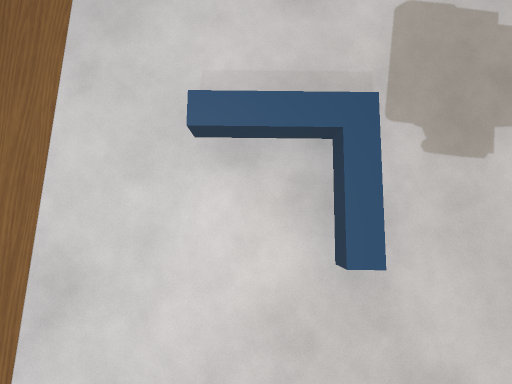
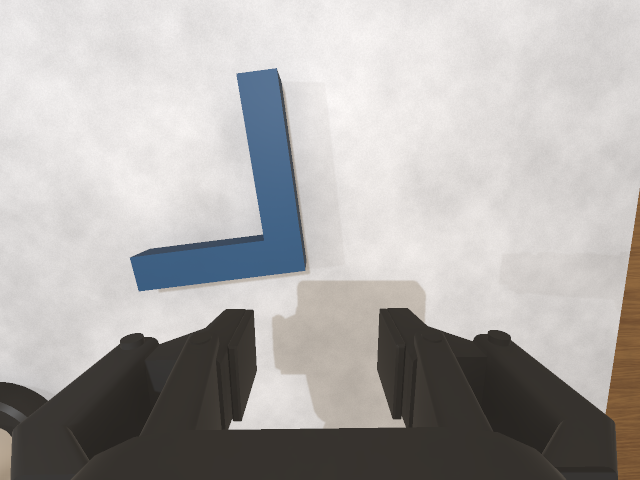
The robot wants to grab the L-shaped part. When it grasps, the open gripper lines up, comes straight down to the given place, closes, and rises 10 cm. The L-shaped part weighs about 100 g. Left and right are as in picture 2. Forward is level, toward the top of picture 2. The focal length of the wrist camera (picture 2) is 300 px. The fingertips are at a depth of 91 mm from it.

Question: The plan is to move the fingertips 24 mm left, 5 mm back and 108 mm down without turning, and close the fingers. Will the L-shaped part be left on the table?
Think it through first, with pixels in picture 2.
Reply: Open fingertips: (250, 260) and (307, 260)
Their height above the table: 18 mm
Way in: a finger hits the L-shaped part at (247, 277).
Answer: Yes

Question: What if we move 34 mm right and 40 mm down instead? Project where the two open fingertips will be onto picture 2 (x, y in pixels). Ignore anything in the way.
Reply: (351, 291) and (436, 290)

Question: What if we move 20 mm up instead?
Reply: (240, 386) and (396, 384)

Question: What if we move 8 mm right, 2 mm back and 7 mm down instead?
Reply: (286, 334) and (399, 333)
